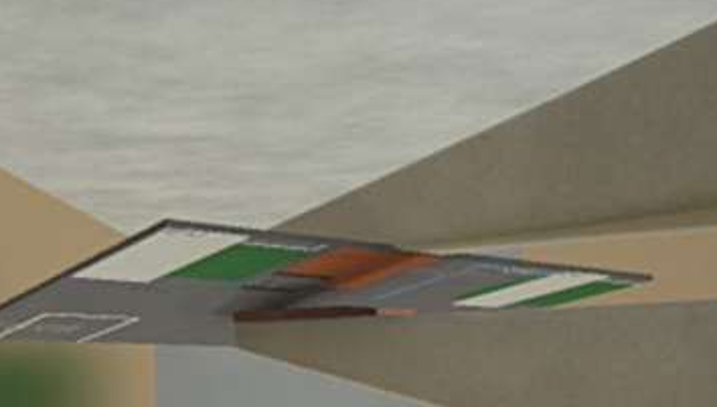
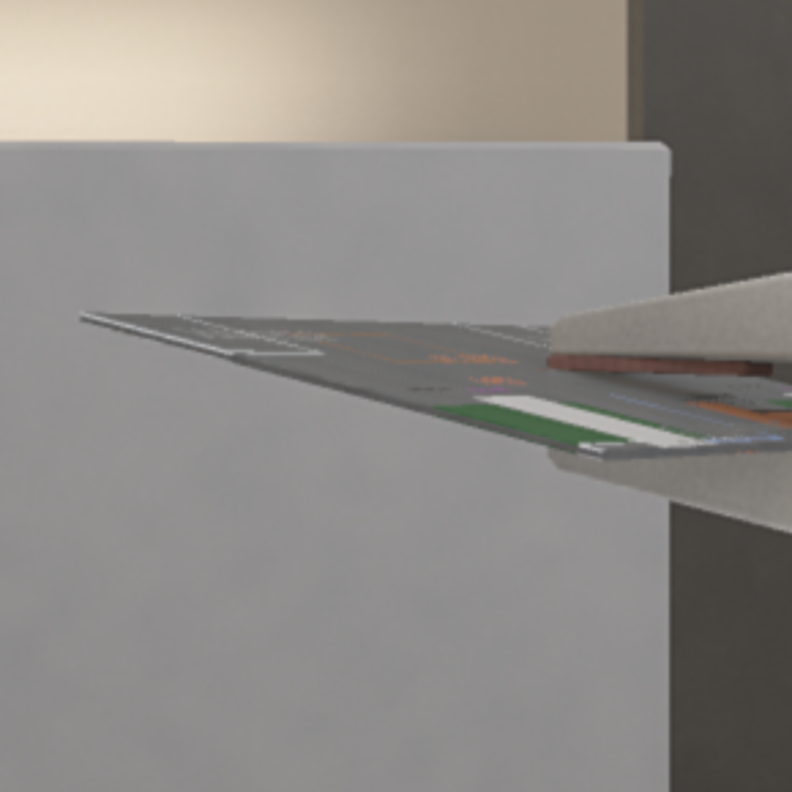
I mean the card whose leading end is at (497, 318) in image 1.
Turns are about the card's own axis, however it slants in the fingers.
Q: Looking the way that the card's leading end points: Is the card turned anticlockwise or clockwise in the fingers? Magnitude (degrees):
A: 11 degrees anticlockwise

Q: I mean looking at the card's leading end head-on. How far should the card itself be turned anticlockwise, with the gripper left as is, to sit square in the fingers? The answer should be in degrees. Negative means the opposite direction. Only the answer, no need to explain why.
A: 11

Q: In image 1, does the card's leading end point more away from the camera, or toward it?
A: Away

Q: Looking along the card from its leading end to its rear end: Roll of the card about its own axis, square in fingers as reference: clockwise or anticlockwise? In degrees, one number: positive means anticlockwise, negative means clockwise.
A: -11

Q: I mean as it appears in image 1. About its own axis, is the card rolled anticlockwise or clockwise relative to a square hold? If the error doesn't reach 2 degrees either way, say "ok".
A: Anticlockwise
